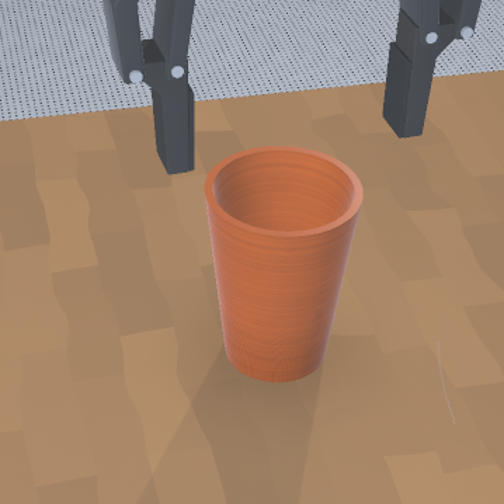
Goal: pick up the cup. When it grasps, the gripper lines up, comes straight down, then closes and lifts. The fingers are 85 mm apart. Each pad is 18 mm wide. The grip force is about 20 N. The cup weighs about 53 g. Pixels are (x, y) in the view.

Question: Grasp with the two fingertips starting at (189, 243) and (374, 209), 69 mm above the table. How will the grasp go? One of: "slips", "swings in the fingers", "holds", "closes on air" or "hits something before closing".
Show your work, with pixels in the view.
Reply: Way in: clear.
The fingers overlap it by 20 mm from their tips.
Width at the pads: 65 mm
Once gripped, the pads press on it head-on.
Weight: about 53 g
Center of mass: (279, 275), 1 mm horizontally from the middle of where it's gripped
The pads can hold that.
Answer: holds
